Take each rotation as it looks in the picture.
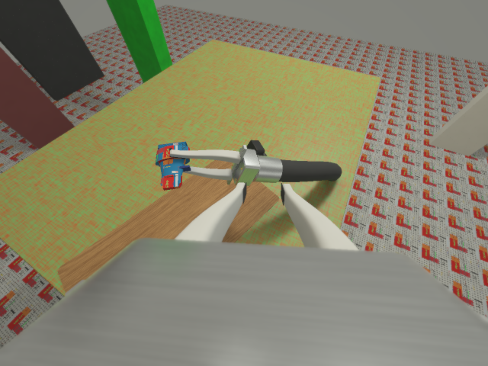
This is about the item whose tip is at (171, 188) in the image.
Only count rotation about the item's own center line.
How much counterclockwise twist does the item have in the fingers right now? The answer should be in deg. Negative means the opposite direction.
21
